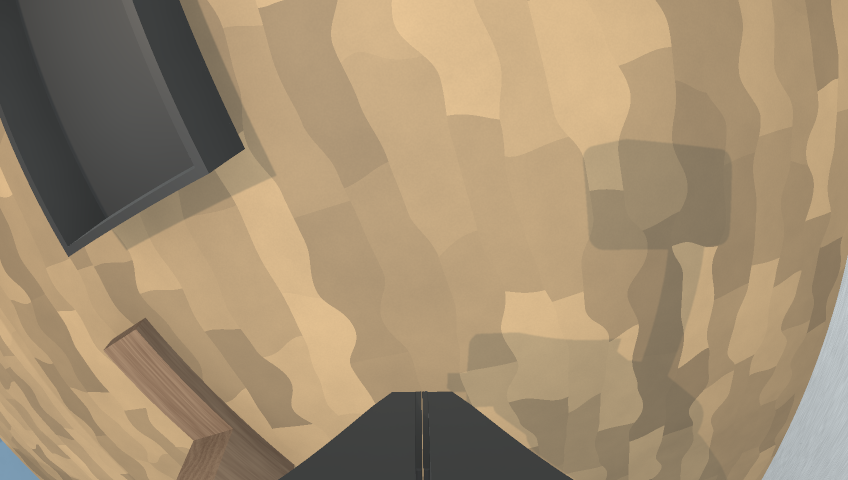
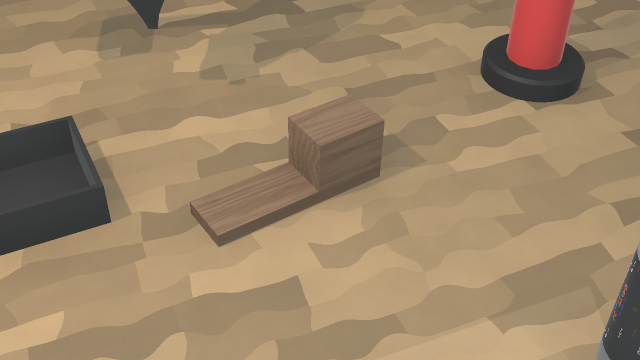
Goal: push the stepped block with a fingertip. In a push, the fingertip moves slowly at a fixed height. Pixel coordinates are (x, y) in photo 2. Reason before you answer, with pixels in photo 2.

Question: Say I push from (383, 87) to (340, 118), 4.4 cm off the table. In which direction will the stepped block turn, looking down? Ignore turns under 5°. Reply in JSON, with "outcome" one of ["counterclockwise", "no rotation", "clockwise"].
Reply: Center of mass: (316, 160)
The line of the push goes through the center of mass.
That leaves almost no lever to turn it.
Answer: {"outcome": "no rotation"}
